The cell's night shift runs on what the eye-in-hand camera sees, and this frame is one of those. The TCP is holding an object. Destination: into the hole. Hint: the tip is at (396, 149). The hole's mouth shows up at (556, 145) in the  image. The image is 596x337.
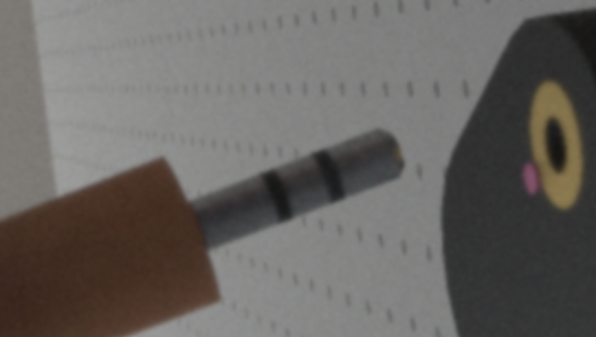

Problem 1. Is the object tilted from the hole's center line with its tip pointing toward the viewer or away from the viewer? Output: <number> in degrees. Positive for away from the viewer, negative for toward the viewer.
-4
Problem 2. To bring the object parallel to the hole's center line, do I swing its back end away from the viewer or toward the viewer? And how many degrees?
toward, 4 degrees
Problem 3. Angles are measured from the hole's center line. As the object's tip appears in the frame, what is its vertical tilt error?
Tip tilted up
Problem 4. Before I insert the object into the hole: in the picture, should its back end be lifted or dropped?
Lifted
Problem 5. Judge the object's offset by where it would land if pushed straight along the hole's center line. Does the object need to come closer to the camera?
Yes.
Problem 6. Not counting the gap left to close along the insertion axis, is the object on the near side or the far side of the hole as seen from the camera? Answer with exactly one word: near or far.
far
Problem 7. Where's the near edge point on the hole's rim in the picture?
(567, 143)
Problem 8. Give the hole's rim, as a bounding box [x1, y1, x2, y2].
[545, 116, 568, 174]
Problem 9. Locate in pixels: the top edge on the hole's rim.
(552, 115)
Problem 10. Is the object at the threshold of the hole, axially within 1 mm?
no
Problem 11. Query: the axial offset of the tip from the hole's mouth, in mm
9.6 mm
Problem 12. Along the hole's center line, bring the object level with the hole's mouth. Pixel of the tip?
(546, 127)
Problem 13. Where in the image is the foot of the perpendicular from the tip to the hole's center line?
(404, 167)
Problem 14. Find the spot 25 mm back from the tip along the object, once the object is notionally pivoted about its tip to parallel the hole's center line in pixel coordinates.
(11, 206)
